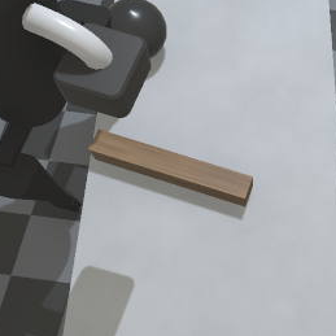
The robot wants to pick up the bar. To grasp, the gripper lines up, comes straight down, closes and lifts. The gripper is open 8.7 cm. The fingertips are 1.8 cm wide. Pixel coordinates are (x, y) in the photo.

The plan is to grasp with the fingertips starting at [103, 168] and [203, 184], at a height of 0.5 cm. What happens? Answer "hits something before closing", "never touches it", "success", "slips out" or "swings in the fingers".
hits something before closing
